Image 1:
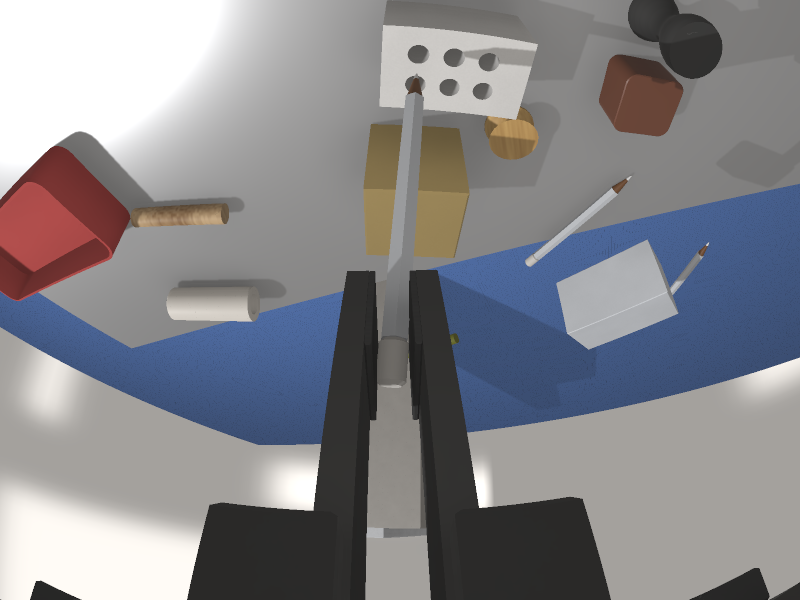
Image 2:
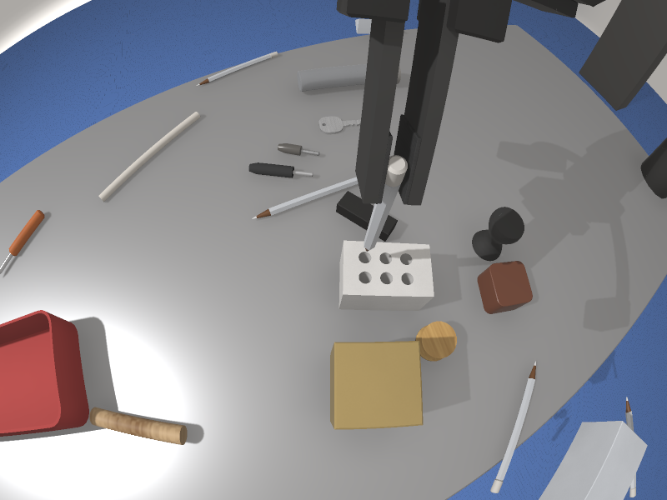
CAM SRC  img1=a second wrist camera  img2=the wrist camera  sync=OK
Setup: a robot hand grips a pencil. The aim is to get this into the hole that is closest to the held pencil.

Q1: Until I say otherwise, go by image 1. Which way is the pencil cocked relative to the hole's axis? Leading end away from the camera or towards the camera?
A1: Towards
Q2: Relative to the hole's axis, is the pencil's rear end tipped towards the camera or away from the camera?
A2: Away
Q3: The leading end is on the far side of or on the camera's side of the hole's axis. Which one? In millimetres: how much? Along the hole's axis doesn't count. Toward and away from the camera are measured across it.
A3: 2.0 mm to the far side
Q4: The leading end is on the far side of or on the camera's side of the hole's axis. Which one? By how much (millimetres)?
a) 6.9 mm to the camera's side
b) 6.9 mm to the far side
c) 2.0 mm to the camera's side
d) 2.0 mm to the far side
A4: d
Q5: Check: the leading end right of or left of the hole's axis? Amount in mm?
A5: 1.1 mm left
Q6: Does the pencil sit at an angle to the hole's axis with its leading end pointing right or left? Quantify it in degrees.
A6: 4.3 degrees right
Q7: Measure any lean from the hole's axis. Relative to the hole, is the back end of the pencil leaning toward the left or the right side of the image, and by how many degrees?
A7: Toward the left side, 4.3 degrees
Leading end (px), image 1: (416, 74)
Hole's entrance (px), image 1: (418, 54)
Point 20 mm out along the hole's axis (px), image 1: (419, 75)
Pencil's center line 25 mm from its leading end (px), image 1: (413, 117)
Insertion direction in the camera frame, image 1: [0.01, -0.85, 0.53]
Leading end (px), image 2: (366, 251)
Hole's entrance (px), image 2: (364, 257)
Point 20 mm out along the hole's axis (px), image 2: (369, 244)
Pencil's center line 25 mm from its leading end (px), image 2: (370, 240)
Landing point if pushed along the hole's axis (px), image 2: (363, 260)
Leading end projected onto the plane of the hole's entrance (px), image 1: (415, 58)
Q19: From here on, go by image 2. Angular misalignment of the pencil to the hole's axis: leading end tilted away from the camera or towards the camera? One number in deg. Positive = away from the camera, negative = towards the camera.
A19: 10.5
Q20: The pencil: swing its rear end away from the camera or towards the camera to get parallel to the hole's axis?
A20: Away
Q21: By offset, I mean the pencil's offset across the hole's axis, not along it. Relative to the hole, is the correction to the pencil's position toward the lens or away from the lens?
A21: Away from the lens
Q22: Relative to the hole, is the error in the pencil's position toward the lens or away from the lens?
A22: Toward the lens
